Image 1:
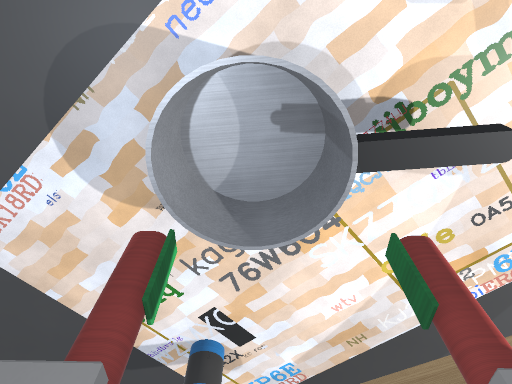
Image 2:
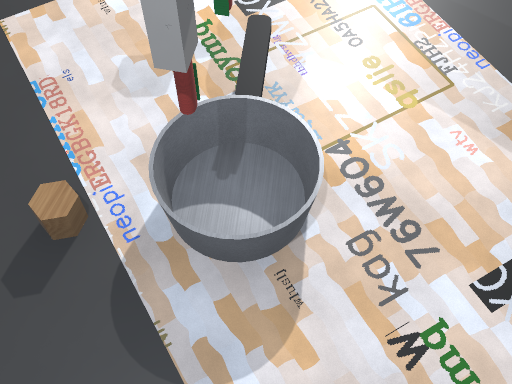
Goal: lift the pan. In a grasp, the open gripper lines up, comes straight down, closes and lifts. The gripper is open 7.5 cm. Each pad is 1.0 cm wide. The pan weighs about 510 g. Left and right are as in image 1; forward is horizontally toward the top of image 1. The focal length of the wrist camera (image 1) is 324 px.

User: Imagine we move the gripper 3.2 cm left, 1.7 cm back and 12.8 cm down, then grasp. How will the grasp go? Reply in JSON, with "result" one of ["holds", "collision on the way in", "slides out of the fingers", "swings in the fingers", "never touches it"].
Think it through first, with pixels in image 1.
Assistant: Open fingertips: (174, 148) and (277, 150)
Their height above the table: 2.7 cm
Way in: a finger hits the pan at (147, 163).
Answer: {"result": "collision on the way in"}

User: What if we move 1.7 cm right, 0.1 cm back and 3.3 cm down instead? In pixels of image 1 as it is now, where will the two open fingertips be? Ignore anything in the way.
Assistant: (230, 195) and (399, 198)

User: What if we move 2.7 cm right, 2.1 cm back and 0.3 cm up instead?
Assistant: (253, 289) and (451, 292)
